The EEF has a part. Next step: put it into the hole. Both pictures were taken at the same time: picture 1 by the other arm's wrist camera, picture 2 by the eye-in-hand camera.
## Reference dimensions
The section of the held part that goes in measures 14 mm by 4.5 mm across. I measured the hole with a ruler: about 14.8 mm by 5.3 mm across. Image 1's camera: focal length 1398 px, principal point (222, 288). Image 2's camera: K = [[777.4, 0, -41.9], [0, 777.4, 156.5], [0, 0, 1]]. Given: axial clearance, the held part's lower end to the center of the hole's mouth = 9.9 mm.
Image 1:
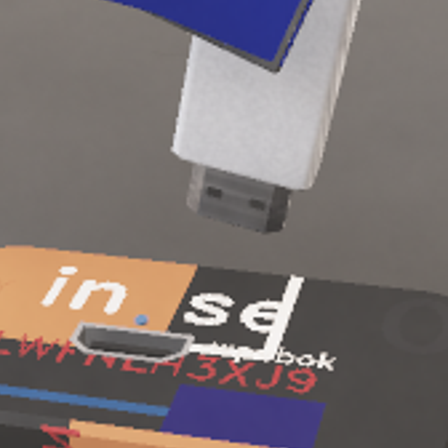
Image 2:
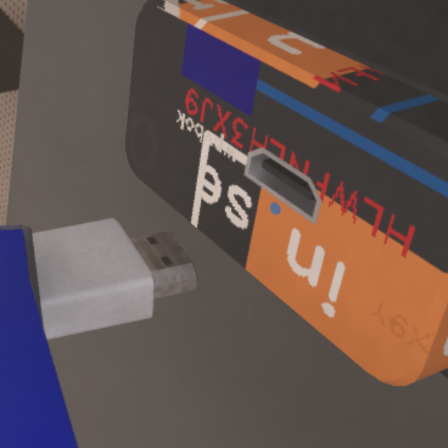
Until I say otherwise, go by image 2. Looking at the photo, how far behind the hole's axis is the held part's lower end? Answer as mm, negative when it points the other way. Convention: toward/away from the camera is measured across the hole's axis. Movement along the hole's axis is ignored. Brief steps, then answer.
Image 2: tip at (180, 255), hole at (282, 180)
Image 1: tip at (233, 217), hole at (129, 343)
Let g be the gap along the axis, d the offset away from image 2's camera, and s the offset downward in image 2
s ≈ 7.2 mm
In image 2 it looks 20.5 mm out along the axis: 0.77 g + 0.64 d - 0.02 s = 20.5
In image 1 it looks 15.8 mm across the axis (right is positive): 0.91 d - 0.41 s = 15.8
Solving: g = 9.7 mm, d = 20.6 mm
So: +20.6

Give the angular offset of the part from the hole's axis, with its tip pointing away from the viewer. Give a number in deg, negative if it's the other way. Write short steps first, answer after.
If it were straight, the part would be seen about 58° from end-on
It's seen about 68° from end-on
Its back end leans 68 - 58 = 10° away from the viewer, so its tip points toward the viewer
So: -10

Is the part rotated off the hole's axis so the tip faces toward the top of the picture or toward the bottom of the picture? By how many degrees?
Down, 5°

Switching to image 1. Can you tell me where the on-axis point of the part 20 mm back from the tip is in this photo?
(261, 89)

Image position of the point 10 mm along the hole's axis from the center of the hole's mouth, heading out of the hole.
(125, 280)

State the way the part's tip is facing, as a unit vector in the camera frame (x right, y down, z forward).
[-0.18, 0.83, 0.53]

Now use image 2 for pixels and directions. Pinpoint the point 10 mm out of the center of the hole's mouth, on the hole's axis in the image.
(232, 195)

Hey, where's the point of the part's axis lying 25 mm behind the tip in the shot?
(48, 282)

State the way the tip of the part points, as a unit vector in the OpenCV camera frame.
[0.98, -0.17, 0.13]

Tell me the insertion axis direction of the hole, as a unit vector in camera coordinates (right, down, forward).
[0.92, -0.22, 0.31]

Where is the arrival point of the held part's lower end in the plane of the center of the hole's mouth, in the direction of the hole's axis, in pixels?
(224, 241)

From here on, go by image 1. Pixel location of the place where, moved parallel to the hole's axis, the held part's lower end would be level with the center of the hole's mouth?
(234, 277)
